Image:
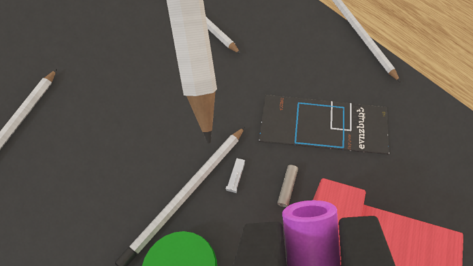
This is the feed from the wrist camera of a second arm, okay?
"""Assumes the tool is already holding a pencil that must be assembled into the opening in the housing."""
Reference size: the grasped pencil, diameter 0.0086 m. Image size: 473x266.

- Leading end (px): (209, 142)
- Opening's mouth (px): (309, 209)
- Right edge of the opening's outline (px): (326, 207)
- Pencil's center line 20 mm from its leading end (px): (196, 67)
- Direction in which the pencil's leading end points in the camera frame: [0.10, 0.96, 0.27]
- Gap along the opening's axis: 18.0 mm
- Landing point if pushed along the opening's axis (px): (216, 208)

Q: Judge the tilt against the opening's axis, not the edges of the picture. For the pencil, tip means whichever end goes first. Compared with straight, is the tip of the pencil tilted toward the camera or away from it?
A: The tip is tilted 9° away from the camera.

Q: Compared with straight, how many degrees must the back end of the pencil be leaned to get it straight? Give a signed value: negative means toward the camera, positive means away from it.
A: +9°

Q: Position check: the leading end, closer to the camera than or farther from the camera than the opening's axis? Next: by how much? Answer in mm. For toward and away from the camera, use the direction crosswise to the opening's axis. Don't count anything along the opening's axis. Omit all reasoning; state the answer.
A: 8.7 mm farther

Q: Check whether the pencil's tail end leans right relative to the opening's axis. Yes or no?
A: No

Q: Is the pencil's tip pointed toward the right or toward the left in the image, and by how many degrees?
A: Toward the right, 2°
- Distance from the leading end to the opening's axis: 25.5 mm
